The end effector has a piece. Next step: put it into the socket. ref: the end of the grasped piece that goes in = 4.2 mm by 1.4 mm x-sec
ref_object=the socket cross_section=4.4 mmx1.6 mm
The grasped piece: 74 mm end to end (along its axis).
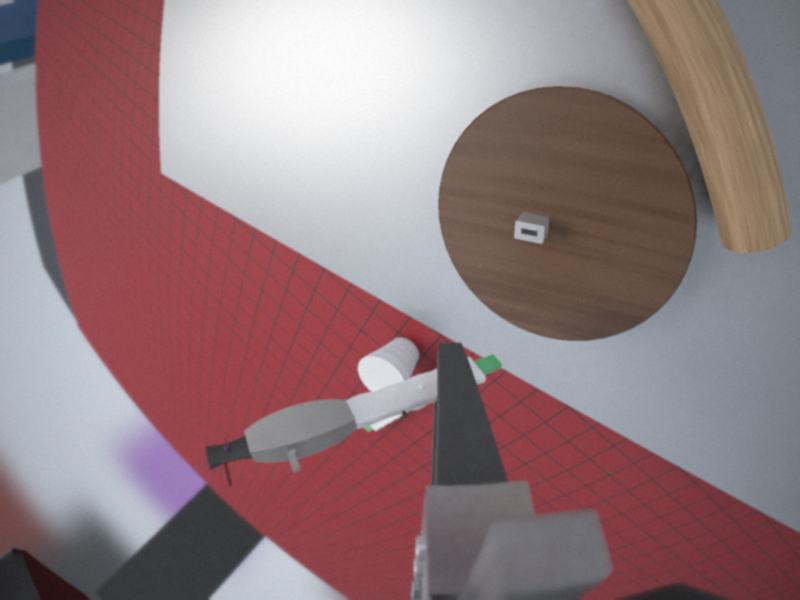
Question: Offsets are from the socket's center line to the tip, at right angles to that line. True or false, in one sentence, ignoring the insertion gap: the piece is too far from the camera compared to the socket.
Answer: True, it is too far from the camera.
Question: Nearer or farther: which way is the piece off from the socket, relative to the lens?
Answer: Farther
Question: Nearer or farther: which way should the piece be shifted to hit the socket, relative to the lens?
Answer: Nearer
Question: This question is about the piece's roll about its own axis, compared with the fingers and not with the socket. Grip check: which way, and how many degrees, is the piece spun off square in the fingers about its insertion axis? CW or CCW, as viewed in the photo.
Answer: CW 6°
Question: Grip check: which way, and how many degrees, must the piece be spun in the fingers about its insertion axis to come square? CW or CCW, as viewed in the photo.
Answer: CCW 6°
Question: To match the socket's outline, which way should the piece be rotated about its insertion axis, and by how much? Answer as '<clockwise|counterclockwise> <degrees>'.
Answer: counterclockwise 8
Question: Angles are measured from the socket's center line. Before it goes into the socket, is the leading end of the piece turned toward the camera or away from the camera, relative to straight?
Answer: toward
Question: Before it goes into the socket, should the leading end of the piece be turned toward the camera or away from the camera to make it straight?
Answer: away
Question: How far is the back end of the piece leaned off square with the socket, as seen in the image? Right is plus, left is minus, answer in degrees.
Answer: -33°
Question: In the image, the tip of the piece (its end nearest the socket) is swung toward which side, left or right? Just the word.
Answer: right
